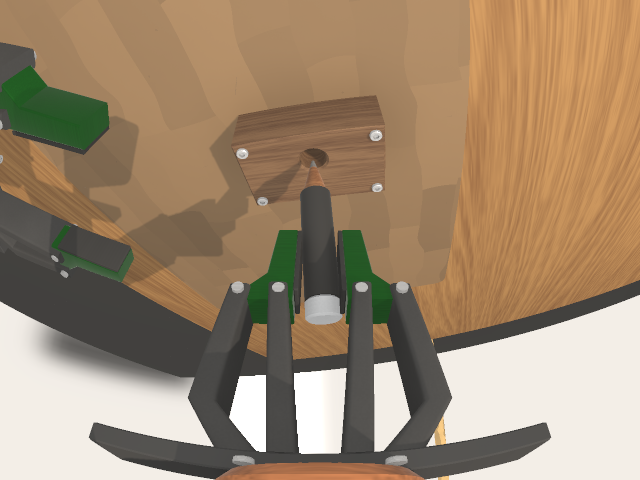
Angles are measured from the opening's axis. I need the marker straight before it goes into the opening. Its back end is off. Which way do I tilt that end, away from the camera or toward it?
Toward the camera.
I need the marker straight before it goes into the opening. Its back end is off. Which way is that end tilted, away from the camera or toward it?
Away from the camera.
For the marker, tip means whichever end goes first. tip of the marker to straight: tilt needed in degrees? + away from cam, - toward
+3°
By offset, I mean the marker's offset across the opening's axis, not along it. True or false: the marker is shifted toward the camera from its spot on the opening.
True
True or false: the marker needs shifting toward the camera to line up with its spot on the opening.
False
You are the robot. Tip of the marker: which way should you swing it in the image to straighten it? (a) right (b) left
a
